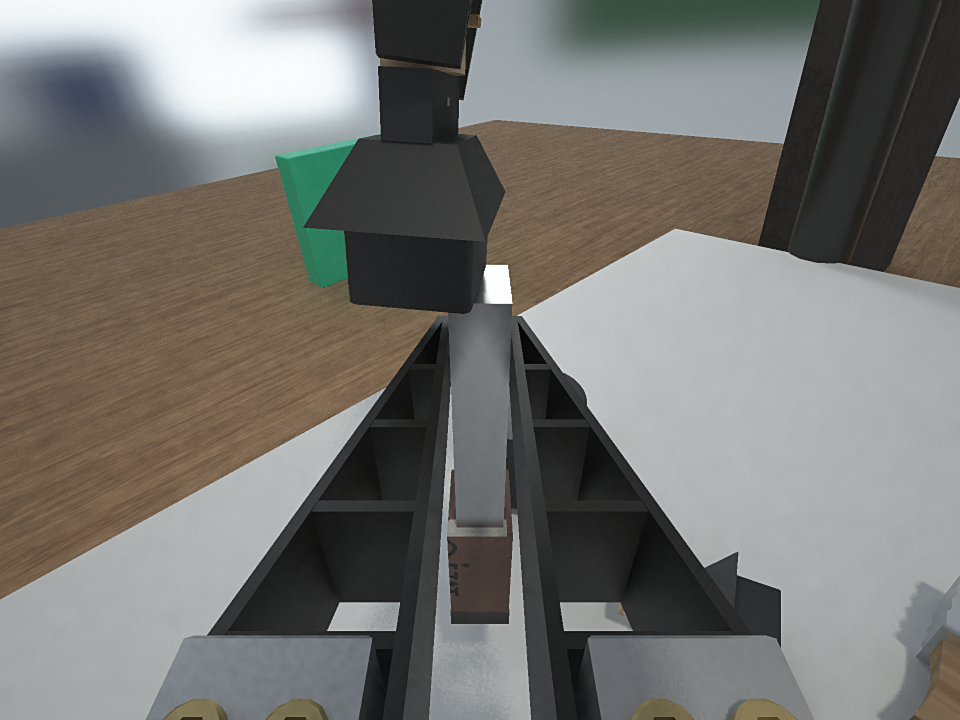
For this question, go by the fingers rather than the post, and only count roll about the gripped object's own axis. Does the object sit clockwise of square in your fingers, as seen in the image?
Yes

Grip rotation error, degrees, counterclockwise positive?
-7°

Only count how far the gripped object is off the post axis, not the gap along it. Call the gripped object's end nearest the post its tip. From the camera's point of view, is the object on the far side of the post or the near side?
The near side

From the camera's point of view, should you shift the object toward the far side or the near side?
The far side

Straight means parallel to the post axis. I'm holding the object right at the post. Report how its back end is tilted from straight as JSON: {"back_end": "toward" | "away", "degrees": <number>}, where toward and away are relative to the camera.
{"back_end": "away", "degrees": 5}

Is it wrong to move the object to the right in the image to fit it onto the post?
No

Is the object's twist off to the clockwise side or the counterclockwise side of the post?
clockwise

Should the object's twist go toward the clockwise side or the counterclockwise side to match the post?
counterclockwise

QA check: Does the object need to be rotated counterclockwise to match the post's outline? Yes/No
Yes

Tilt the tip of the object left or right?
Right

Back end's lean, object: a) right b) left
a
